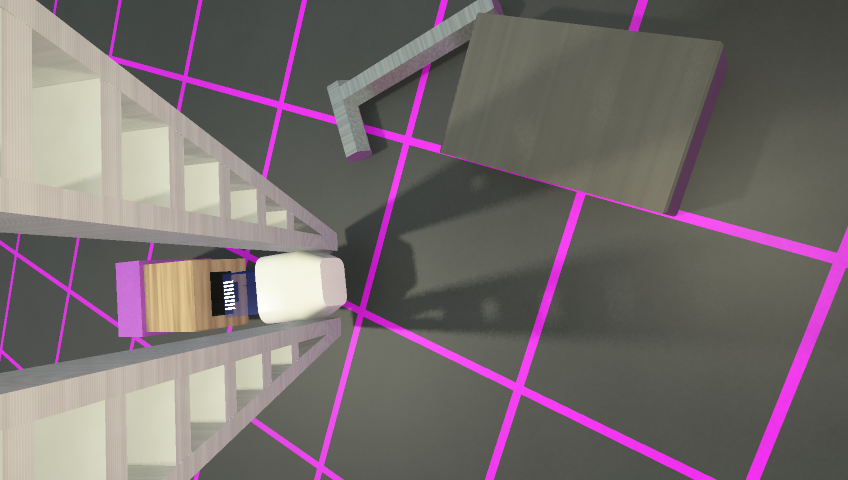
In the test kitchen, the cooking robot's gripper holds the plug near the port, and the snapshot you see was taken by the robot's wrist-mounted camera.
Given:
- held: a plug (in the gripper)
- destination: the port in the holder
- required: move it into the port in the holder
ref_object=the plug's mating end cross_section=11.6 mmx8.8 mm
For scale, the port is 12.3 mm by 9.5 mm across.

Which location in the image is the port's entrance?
(221, 293)
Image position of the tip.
(232, 295)
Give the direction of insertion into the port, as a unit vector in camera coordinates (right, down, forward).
[-0.85, 0.08, 0.51]
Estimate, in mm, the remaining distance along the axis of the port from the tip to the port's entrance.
7.7 mm
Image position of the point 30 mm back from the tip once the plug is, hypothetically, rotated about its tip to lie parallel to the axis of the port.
(315, 291)
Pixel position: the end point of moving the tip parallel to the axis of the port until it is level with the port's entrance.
(214, 296)
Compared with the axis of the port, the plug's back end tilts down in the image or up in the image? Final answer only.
Up
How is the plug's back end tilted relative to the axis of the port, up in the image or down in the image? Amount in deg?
Up, 3.9°
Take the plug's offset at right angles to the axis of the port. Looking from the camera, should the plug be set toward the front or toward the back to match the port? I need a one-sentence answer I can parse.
It should be set toward the back.
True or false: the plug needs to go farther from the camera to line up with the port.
True
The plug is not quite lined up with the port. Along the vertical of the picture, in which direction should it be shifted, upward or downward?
Upward
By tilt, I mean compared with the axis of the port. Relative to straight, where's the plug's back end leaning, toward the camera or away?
It's leaning away from the camera.
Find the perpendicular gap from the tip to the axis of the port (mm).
2.8 mm
